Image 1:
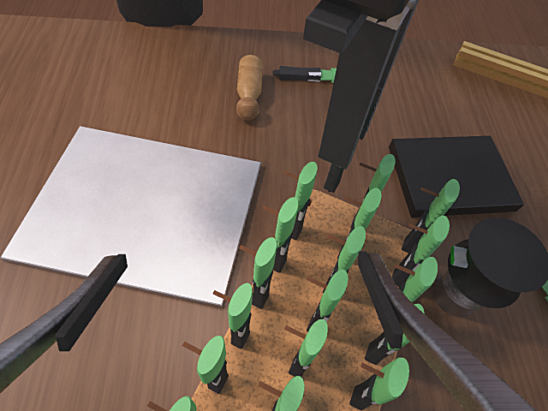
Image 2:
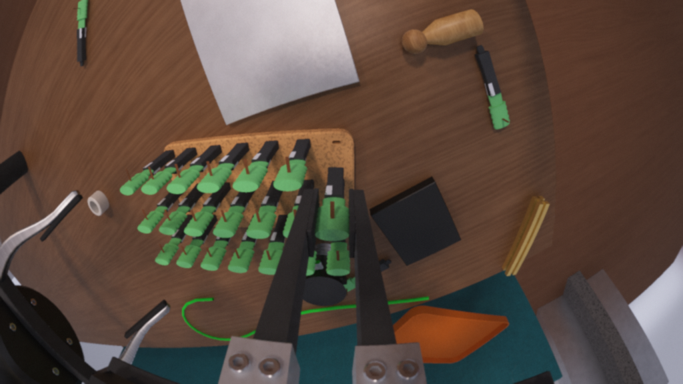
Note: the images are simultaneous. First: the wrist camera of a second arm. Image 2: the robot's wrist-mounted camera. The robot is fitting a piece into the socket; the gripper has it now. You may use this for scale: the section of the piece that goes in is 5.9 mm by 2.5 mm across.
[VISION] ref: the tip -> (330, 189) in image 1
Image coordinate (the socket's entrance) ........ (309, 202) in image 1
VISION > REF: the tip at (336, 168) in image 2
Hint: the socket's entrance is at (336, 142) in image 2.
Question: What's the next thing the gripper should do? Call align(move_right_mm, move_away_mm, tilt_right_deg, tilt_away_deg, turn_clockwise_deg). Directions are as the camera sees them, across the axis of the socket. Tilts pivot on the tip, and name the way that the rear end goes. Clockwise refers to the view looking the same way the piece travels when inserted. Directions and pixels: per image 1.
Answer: align(-9.9, 1.4, 0, 0, -2)

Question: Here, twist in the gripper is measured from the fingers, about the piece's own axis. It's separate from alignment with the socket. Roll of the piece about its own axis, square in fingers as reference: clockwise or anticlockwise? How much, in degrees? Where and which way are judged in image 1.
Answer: Unclear from this view: probably between 16 deg clockwise and 14 deg anticlockwise. A closer look or another angle would help.
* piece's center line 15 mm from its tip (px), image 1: (335, 174)
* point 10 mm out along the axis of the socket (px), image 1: (311, 194)
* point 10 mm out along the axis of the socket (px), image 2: (335, 147)
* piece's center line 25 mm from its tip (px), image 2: (334, 187)
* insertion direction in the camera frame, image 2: [0.01, -0.52, 0.85]
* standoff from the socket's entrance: 22.5 mm
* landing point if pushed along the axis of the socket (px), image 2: (336, 155)
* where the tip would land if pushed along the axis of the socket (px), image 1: (323, 209)
